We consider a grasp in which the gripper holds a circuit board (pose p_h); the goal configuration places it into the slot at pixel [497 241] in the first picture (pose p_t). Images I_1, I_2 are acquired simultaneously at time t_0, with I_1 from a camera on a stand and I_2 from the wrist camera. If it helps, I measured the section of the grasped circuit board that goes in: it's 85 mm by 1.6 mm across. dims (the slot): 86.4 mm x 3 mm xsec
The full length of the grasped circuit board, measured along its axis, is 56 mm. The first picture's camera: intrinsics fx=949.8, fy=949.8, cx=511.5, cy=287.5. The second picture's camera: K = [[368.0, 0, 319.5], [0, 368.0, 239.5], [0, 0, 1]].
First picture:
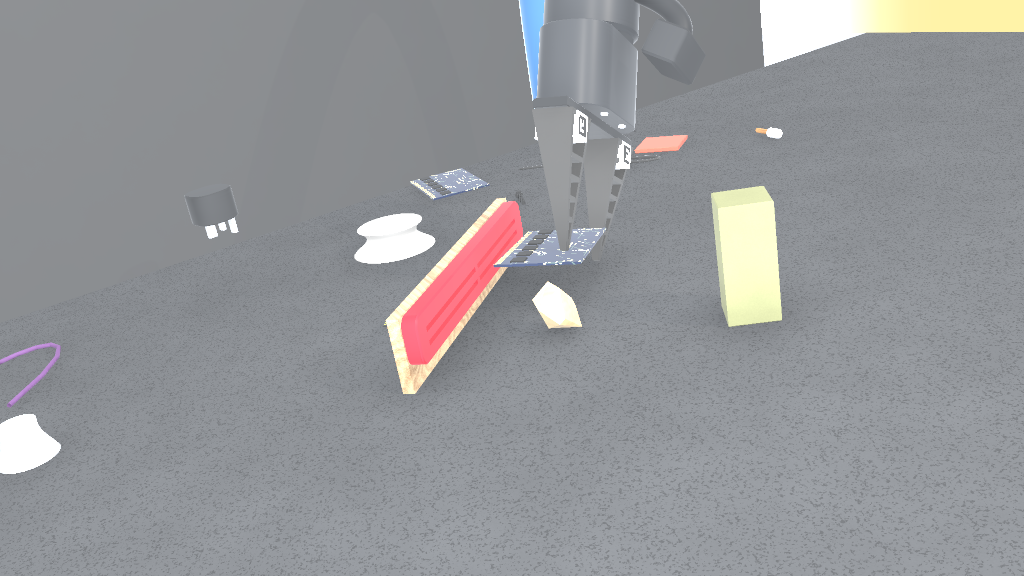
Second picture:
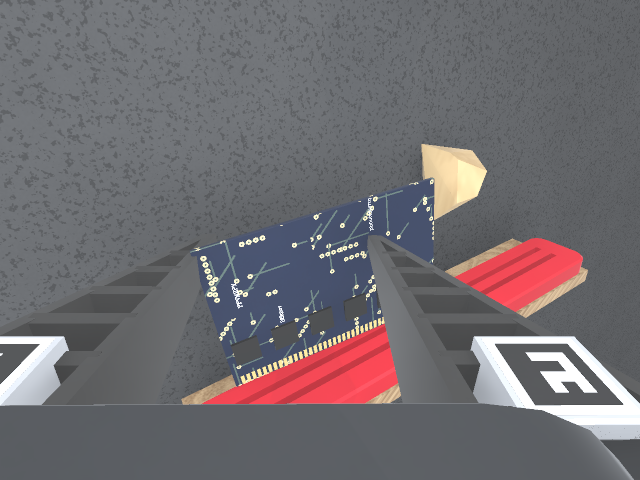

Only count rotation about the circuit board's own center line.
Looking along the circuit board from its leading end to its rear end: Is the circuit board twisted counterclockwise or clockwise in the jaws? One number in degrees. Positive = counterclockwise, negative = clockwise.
-23

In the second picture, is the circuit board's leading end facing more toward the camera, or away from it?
away

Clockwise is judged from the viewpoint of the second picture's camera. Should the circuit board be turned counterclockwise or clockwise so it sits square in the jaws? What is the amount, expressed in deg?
clockwise, 23 degrees
